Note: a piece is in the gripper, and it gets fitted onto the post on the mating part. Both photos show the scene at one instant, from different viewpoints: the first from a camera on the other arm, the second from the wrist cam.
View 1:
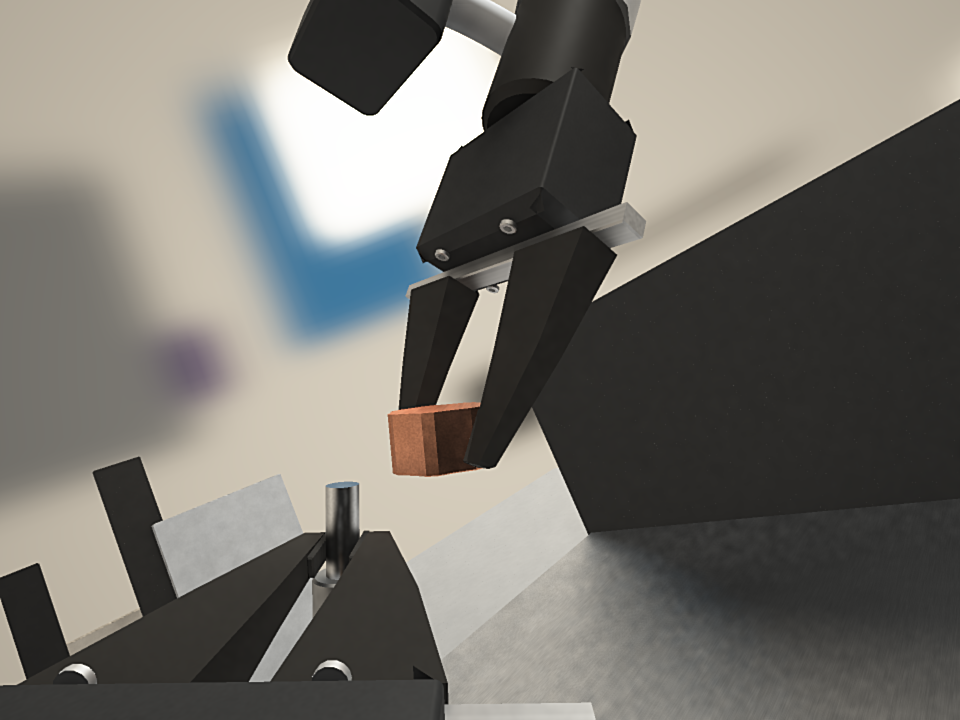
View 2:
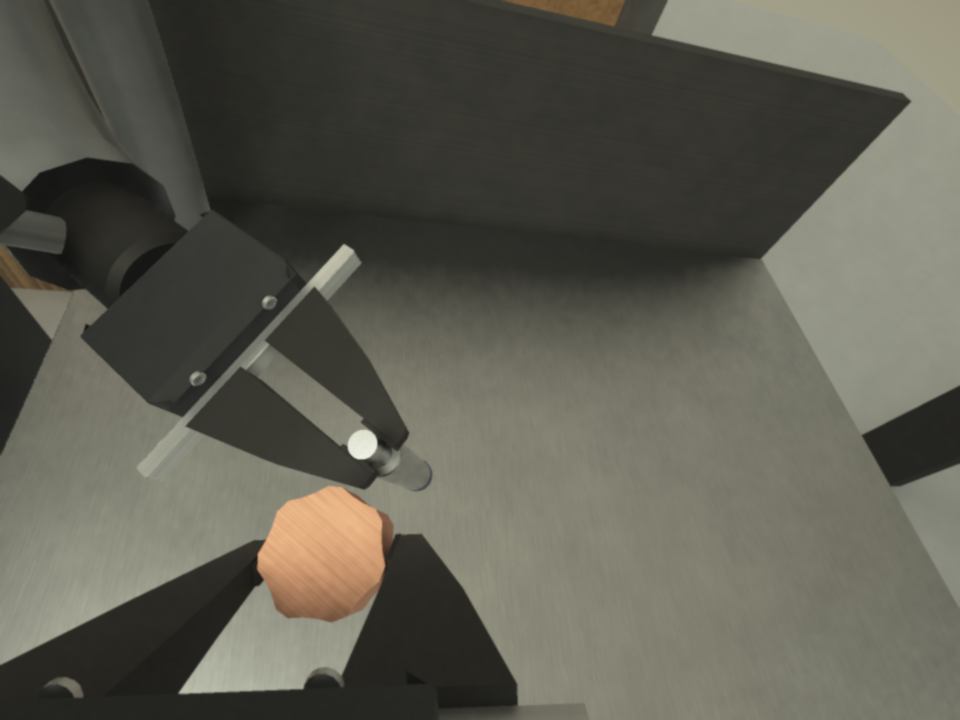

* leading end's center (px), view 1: [444, 465]
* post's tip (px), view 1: [342, 484]
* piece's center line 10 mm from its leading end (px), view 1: [441, 430]
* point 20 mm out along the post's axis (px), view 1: [341, 406]
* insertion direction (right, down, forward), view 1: [0.02, 1.00, -0.05]
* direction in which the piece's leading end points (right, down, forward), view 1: [0.09, 1.00, -0.02]
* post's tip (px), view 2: [362, 444]
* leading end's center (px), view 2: [341, 553]
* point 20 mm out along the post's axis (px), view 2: [342, 433]
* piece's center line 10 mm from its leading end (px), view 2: [330, 552]
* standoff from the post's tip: 2.1 mm
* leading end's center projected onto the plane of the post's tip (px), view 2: [343, 552]
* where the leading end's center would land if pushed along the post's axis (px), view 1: [444, 472]
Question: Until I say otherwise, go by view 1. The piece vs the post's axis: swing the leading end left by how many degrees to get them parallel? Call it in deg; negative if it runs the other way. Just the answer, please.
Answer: 4
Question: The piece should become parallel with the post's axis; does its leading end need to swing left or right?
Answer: left
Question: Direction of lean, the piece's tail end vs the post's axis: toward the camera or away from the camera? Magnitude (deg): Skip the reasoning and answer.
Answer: 1 degree toward
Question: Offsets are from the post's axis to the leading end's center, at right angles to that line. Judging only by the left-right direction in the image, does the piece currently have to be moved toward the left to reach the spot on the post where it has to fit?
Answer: Yes
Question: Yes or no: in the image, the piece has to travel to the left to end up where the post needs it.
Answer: Yes
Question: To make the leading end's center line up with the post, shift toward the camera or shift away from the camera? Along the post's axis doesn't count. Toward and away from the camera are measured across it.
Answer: toward
